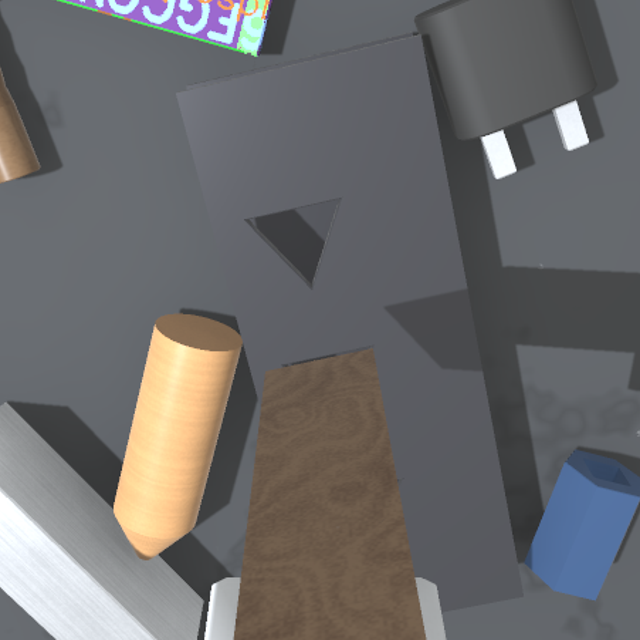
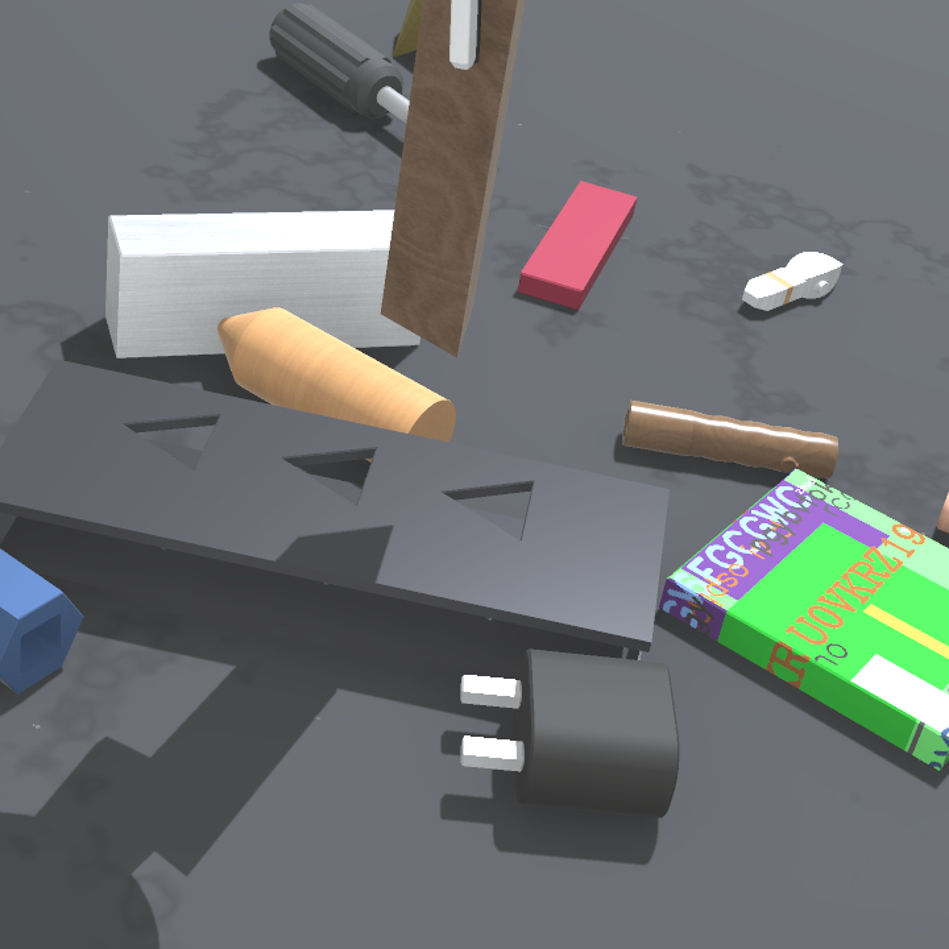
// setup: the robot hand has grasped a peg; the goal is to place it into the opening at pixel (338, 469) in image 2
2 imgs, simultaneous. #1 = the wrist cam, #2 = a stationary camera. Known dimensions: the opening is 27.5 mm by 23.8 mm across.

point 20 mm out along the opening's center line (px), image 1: (335, 408)
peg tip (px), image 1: (325, 388)
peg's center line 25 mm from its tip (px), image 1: (327, 435)
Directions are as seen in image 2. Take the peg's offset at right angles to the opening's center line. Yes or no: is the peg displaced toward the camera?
Yes
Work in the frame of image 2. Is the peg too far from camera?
No
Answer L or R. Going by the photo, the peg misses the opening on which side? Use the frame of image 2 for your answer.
R
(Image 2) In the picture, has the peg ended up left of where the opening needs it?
No
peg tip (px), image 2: (436, 325)
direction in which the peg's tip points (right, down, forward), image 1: [0.00, -0.31, 0.95]
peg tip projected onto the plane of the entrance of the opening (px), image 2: (411, 488)
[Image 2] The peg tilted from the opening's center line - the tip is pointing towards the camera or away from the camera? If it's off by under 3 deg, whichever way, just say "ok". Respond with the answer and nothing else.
ok
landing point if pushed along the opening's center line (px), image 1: (322, 314)
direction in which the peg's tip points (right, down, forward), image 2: [-0.15, 0.79, 0.59]
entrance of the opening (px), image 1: (333, 379)
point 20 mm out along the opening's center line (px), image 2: (346, 411)
